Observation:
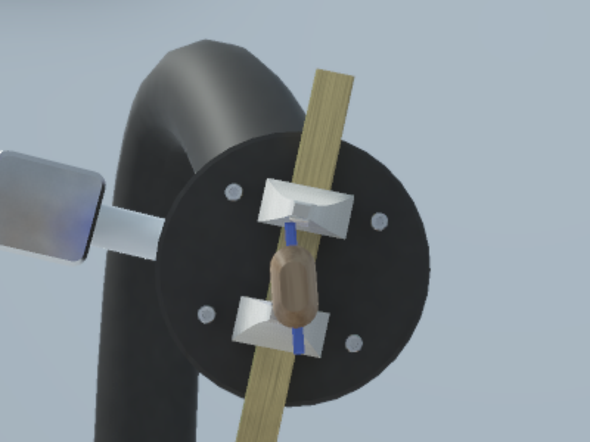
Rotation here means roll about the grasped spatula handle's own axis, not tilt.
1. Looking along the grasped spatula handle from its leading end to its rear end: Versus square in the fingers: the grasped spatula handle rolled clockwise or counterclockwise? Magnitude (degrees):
counterclockwise, 16°
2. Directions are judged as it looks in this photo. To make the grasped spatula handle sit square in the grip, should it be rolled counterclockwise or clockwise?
clockwise
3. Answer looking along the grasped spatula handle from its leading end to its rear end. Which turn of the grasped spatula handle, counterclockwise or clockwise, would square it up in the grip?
clockwise
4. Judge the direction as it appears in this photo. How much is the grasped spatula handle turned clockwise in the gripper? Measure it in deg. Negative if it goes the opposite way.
-16
